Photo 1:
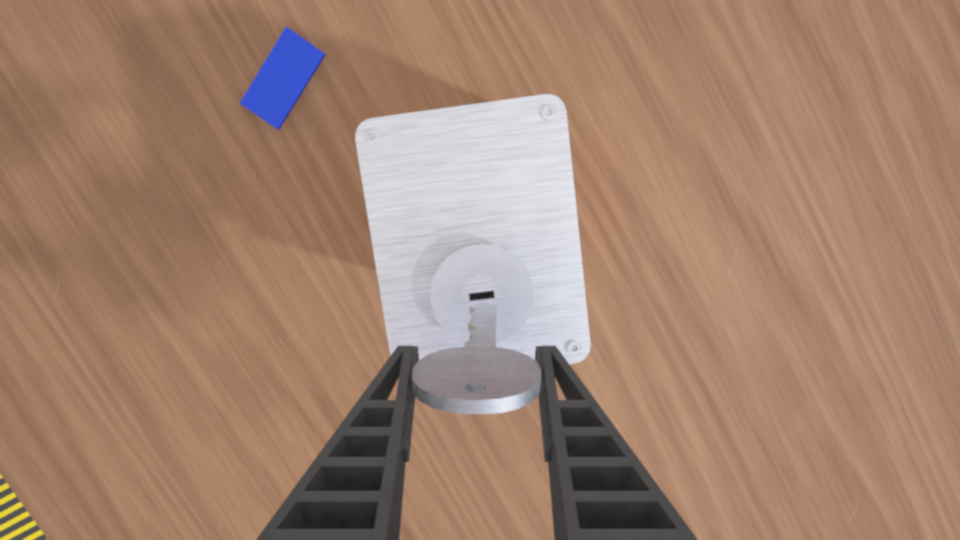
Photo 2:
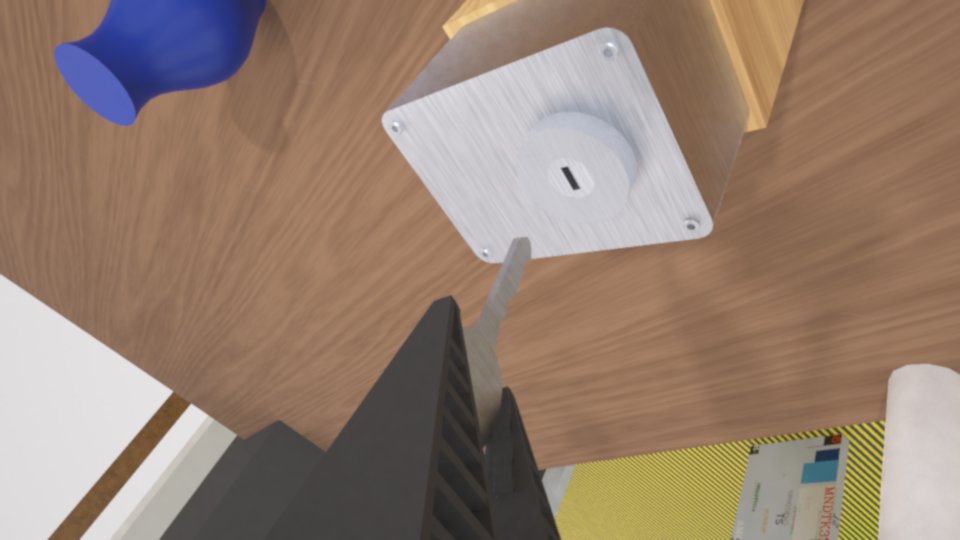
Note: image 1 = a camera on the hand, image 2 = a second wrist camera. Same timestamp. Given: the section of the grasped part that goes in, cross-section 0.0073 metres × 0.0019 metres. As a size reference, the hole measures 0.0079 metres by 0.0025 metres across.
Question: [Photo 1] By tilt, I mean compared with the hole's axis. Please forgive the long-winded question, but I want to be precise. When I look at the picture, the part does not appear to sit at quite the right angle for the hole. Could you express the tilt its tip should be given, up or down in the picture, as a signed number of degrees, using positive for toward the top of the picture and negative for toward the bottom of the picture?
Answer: -6°

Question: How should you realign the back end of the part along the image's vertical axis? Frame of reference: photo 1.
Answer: Tilt it up

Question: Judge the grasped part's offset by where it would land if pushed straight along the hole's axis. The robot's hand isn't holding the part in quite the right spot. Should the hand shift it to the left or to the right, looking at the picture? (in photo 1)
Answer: It should shift it to the left.

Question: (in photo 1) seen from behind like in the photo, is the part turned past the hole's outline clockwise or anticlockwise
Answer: clockwise

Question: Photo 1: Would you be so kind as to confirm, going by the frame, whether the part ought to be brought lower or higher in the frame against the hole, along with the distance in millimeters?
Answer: Lower, 3 mm

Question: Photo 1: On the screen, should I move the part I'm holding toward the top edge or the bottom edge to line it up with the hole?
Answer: bottom

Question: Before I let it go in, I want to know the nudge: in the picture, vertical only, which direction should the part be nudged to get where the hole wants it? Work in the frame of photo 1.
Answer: Down
